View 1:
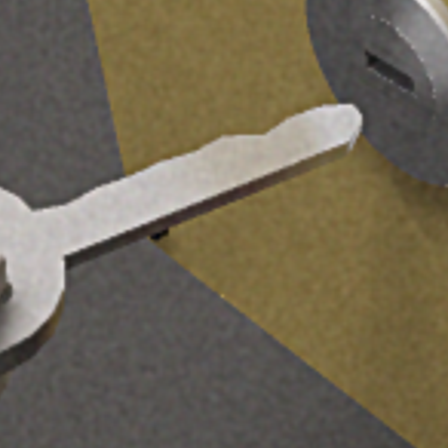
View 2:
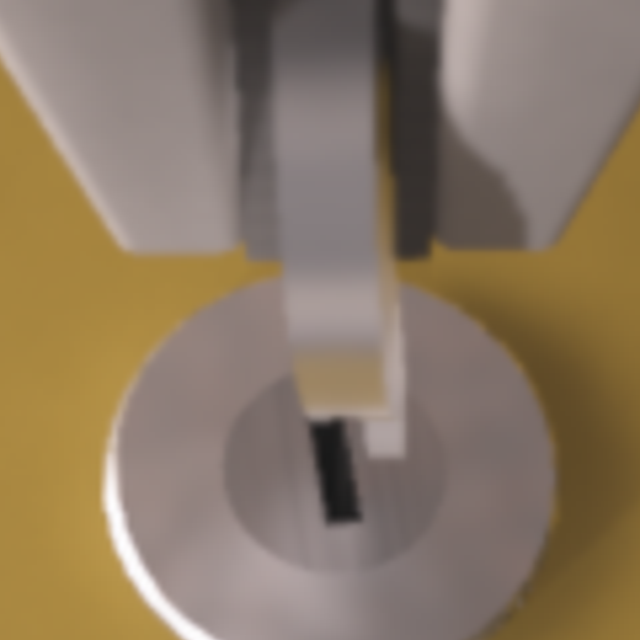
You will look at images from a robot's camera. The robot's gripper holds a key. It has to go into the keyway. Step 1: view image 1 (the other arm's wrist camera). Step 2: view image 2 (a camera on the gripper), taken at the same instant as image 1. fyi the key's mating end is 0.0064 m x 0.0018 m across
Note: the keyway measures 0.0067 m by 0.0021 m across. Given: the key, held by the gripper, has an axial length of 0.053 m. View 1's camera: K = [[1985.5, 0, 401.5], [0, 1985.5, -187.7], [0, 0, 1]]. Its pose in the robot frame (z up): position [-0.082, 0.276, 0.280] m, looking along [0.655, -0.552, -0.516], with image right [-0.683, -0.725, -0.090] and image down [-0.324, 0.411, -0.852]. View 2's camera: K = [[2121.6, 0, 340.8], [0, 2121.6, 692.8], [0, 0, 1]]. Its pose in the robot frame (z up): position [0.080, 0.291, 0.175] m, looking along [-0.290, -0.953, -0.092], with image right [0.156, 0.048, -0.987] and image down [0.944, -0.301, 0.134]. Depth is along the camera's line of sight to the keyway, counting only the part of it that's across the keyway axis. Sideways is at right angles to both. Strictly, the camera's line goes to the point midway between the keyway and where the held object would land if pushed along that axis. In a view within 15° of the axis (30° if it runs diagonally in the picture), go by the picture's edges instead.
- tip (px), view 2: (388,433)

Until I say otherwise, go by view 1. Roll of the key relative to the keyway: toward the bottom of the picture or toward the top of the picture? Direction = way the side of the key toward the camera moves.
down

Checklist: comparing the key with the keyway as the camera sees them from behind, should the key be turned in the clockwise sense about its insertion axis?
No
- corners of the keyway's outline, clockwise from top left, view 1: (365,49), (413,78), (415,96), (367,67)
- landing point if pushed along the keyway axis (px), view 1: (391,93)
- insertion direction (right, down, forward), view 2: [-0.05, 0.30, 0.95]
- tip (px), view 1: (356,116)
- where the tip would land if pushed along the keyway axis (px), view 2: (382,467)

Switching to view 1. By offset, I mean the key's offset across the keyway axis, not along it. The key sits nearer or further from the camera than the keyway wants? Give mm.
Further, 2.1 mm.

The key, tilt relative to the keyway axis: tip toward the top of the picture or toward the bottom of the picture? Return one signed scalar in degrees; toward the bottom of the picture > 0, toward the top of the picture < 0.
10.9

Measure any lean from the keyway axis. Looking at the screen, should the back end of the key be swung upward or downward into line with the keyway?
downward
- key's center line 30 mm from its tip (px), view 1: (67,230)
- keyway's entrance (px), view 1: (390,72)
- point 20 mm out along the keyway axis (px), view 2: (354,295)
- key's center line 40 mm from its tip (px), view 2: (346,123)

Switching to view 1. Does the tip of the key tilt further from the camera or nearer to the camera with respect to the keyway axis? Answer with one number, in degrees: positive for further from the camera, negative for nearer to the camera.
-0.3
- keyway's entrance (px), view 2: (334,469)
